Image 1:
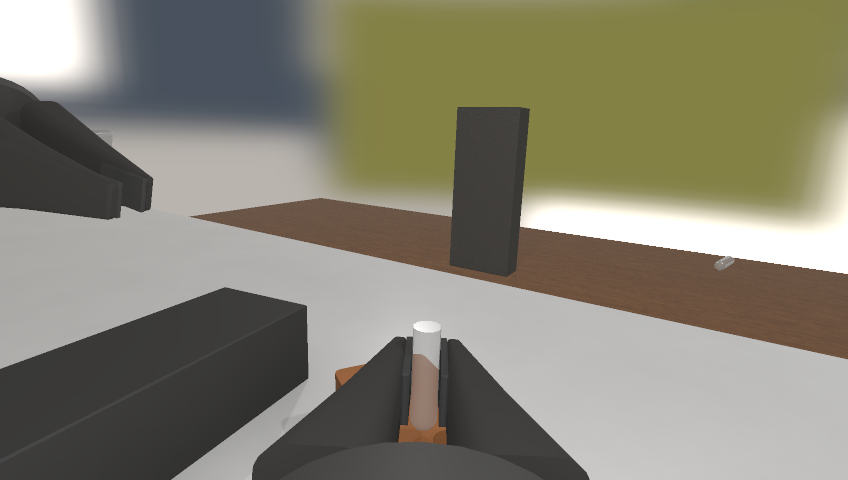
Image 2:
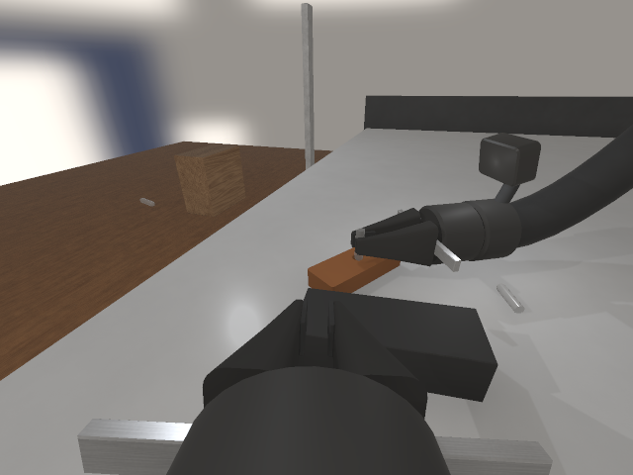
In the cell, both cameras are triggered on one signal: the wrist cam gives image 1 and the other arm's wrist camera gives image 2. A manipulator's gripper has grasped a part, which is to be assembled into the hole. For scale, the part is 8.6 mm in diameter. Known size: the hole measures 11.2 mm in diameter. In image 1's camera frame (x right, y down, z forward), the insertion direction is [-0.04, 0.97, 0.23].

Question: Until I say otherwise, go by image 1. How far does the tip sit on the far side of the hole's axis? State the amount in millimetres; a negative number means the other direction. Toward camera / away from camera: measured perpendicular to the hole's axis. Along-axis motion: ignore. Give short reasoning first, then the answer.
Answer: Image 1: tip at [423, 427], hole at [450, 438]
Image 2: tip at [358, 259], hole at [357, 256]
Let g be the gap along the axis, d the offset away from image 1's camera, and s the offset to the right in image 1
s ≈ -8.9 mm
In image 1 it looks 2.4 mm out along the axis: 0.8 g + 0.6 d + 0.02 s = 2.4
In image 2 it looks 1.2 mm across the axis (right is positive): -0.95 d - 0.31 s = 1.2
Solving: g = 2.0 mm, d = 1.6 mm
=> 1.6
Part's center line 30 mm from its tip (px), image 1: [426, 342]
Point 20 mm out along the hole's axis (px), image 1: [453, 382]
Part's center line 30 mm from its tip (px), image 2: [360, 234]
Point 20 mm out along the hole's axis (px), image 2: [358, 240]
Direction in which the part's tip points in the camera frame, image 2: [0.01, 0.88, 0.47]
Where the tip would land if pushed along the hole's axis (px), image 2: [358, 261]
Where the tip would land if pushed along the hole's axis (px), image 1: [422, 433]
